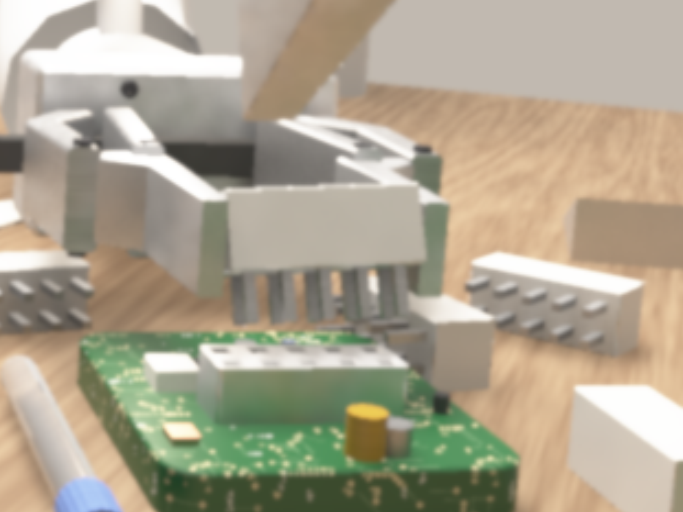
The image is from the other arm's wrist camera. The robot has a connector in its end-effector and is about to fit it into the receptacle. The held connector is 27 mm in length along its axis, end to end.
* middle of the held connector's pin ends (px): (321, 321)
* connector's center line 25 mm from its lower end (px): (310, 199)
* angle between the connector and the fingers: 70°
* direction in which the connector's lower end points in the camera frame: [0.06, 0.98, -0.19]
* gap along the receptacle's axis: 4.9 mm
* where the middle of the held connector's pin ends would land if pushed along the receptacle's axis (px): (319, 344)
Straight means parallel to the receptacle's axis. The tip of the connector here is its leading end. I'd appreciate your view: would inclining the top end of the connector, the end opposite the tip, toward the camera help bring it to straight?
Yes
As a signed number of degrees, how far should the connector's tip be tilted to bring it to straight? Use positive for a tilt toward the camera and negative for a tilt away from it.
-18°
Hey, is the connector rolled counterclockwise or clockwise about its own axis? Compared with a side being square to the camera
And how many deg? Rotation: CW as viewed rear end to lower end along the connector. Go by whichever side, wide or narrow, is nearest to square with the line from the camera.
counterclockwise, 20°
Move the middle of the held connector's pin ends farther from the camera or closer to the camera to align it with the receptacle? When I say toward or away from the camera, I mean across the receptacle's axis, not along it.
closer
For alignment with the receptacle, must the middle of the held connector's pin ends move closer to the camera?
yes
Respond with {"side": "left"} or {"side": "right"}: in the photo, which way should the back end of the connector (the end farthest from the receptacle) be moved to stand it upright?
{"side": "right"}
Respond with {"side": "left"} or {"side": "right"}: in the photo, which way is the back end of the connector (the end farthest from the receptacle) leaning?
{"side": "left"}
